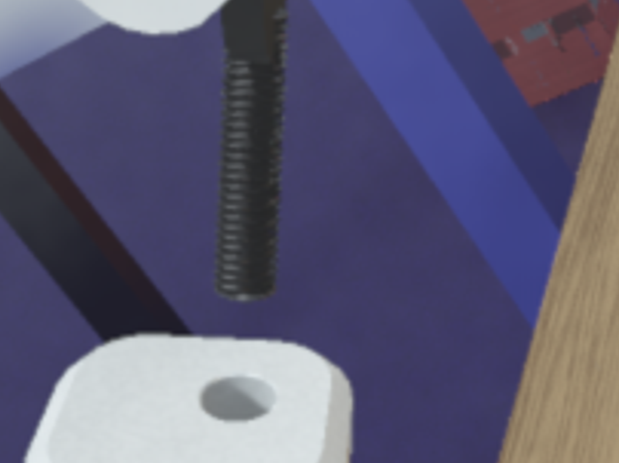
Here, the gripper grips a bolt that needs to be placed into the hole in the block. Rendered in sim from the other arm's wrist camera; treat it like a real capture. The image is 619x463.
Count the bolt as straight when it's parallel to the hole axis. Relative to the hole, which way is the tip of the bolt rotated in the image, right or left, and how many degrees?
Left, 2 degrees
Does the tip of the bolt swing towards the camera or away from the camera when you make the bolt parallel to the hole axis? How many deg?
away, 10°
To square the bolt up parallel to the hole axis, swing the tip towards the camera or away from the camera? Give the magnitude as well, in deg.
away, 10°
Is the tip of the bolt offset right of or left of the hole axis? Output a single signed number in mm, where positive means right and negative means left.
0.6
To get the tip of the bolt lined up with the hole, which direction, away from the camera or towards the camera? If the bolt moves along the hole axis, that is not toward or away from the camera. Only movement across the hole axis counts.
towards
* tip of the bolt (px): (245, 290)
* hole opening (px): (238, 396)
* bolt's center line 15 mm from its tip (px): (251, 135)
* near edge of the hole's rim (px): (238, 420)
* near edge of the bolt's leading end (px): (245, 302)
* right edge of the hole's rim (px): (276, 395)
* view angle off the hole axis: 54°
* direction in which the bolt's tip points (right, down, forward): [-0.07, 0.98, 0.20]
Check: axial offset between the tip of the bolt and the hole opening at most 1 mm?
no
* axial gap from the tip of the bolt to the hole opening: 9.8 mm
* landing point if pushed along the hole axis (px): (245, 378)
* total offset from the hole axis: 2.9 mm
